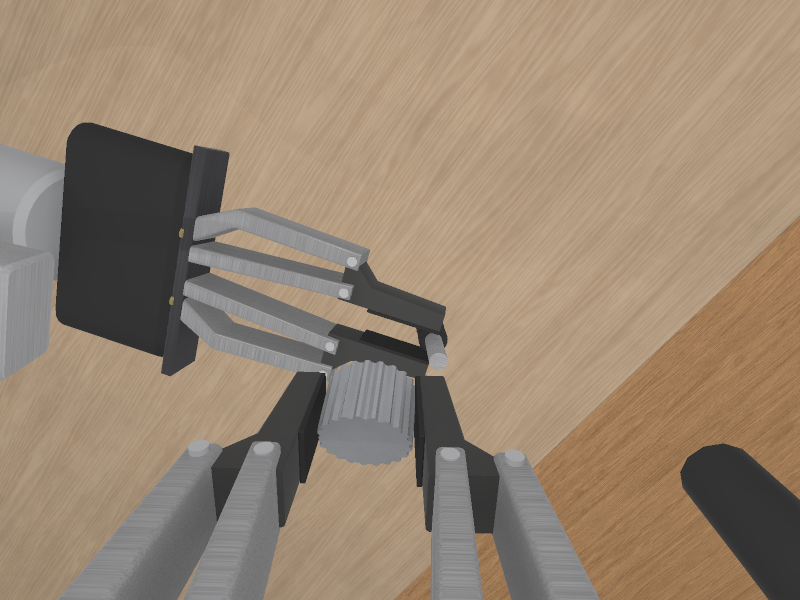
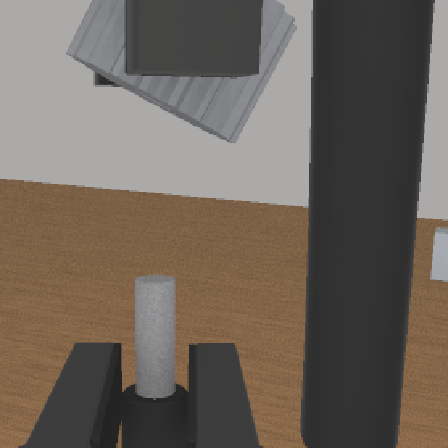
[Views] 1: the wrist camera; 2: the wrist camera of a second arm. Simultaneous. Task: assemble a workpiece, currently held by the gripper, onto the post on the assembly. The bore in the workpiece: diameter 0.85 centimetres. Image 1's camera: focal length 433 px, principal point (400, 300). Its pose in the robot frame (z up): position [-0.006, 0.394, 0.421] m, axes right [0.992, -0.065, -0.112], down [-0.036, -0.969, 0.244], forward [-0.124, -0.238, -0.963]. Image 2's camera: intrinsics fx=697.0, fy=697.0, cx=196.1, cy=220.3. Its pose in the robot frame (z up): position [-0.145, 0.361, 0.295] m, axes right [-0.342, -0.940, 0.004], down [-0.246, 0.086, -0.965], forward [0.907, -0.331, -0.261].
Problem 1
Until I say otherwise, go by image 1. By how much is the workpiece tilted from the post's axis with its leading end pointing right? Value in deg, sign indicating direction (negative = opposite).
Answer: 8
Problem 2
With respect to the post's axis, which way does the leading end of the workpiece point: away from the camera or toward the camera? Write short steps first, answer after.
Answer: Leading end at (372, 387)
20 mm back along its center line: (364, 440)
If it were straight, that would be at (370, 419)
The difference has a component of 24.9 px away from the camera
At about 2.83 px/mm, that's 24.9 / 2.83 = 8.8 mm
Its rear end leans asin(8.8 / 20) = 26° that way, so its leading end points toward the camera
=> toward
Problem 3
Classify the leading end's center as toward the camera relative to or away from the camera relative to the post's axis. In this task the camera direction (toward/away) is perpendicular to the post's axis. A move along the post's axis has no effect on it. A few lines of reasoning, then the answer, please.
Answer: Image 1: leading end at (372, 387), post at (438, 361)
Image 2: leading end at (151, 99), post at (155, 278)
Let g be the gap along the axis, d the offset away from image 1's camera, and s the offset to the right in image 1
s ≈ -26.2 mm
In image 1 it looks 3.4 mm out along the axis: 0.43 g + 0.89 d + 0.14 s = 3.4
In image 2 it looks 29.0 mm out along the axis: 0.98 g + 0.06 d + 0.2 s = 29.0
Solving: g = 35.5 mm, d = -9.2 mm
=> toward
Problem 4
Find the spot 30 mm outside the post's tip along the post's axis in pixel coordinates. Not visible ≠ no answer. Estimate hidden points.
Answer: (447, 396)
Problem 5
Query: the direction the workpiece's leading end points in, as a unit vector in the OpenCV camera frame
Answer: [0.09, -0.69, 0.72]
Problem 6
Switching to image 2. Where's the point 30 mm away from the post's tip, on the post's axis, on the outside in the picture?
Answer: (155, 133)
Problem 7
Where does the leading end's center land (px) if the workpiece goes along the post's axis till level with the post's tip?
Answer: (151, 312)
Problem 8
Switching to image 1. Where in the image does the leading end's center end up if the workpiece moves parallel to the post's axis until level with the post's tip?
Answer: (376, 347)
